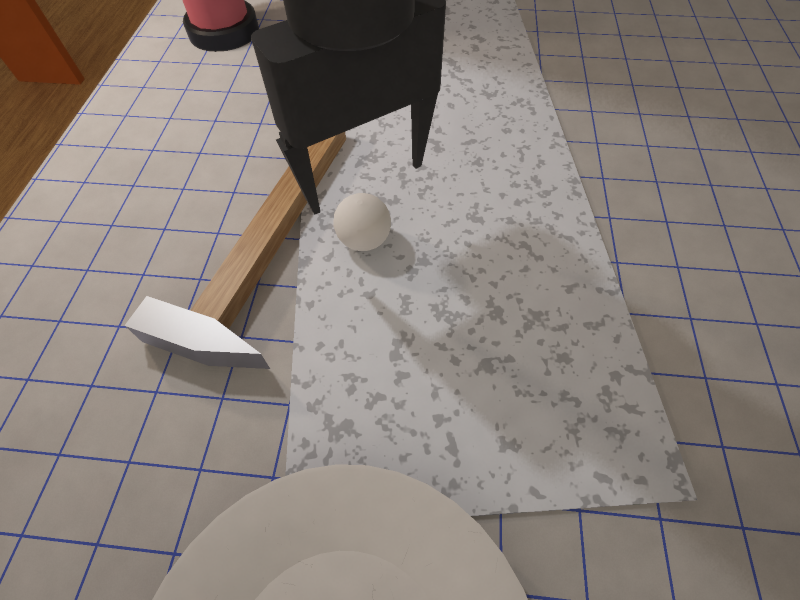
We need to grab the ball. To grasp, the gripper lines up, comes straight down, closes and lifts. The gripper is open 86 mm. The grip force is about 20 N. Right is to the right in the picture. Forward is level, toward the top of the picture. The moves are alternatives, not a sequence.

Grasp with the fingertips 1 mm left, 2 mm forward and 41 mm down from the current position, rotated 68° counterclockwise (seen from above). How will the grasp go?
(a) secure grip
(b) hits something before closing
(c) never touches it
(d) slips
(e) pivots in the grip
a

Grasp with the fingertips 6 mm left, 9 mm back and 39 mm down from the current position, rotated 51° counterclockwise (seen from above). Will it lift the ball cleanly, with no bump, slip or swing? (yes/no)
yes

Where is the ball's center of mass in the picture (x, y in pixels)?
(362, 222)

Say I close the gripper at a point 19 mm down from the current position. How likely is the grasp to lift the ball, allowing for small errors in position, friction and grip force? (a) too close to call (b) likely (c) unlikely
c

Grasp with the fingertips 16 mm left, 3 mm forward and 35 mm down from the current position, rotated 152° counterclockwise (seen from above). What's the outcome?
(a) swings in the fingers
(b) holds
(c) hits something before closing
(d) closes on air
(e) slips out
b

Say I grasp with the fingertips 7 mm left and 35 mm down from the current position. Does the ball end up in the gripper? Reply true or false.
true

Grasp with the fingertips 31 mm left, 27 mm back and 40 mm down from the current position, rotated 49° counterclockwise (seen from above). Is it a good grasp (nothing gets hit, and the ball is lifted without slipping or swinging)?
No.

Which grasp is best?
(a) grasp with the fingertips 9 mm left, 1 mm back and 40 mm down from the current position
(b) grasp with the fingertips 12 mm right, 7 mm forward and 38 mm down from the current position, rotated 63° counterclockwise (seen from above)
(a)

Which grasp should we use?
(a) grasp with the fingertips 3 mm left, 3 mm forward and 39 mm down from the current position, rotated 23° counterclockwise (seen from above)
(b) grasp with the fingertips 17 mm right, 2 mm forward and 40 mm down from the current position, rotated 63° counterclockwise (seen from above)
(a)

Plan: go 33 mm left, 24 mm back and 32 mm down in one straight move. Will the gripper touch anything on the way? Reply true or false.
true
